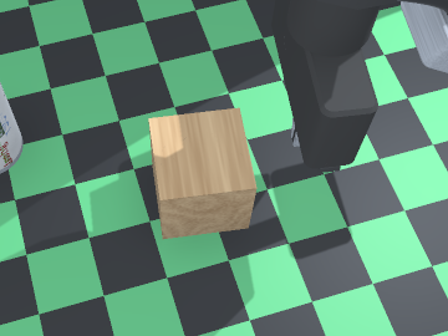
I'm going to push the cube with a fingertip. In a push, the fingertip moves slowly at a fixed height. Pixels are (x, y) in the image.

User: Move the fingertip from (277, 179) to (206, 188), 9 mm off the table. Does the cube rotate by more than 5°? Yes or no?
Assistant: No
